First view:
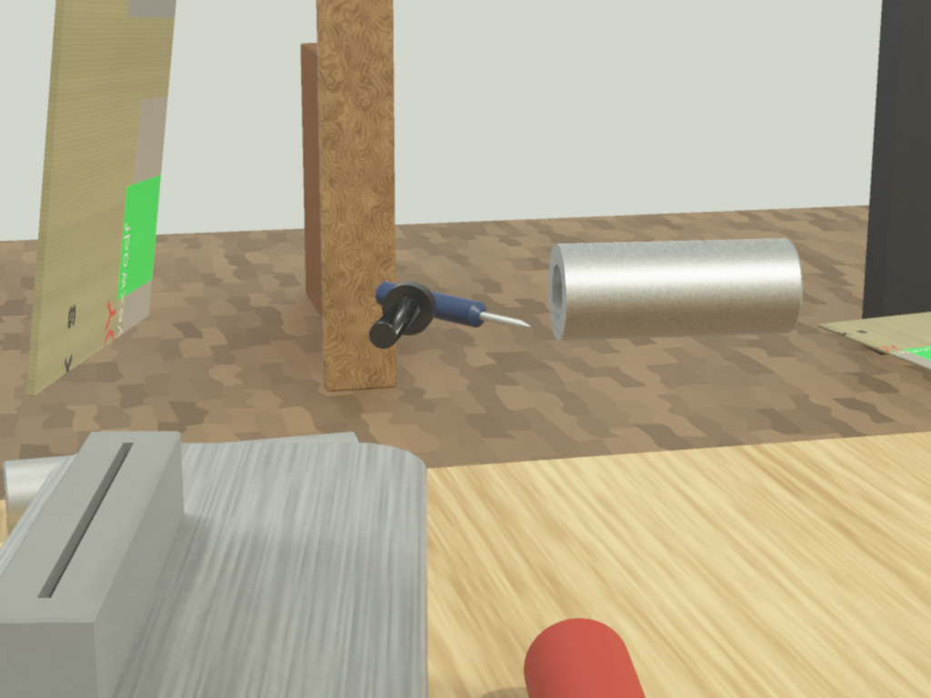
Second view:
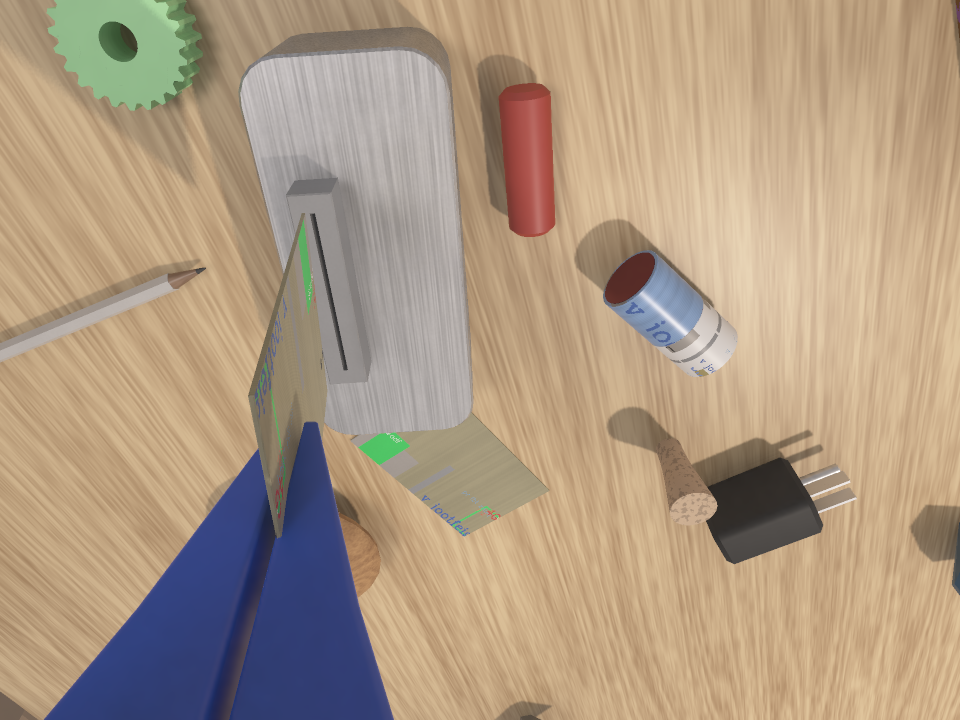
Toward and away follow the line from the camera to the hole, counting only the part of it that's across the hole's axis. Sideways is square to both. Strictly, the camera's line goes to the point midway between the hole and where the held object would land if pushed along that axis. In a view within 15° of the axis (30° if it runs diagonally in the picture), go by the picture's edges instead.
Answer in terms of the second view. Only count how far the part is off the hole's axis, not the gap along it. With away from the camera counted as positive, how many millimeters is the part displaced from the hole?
-6 mm

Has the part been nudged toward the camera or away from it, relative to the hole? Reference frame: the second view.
Toward it

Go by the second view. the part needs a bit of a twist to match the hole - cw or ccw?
ccw

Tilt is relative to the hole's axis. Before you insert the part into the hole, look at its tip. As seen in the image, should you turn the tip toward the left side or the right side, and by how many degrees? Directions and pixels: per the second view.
The right side, 4 degrees

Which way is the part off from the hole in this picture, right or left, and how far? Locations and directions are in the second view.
Left, 3 mm

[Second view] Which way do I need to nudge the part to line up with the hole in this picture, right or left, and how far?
Right, 3 mm

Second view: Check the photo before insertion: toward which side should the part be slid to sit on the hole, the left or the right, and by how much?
The right, 3 mm

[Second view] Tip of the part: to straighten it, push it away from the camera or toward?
Toward

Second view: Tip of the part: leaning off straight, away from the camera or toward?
Away
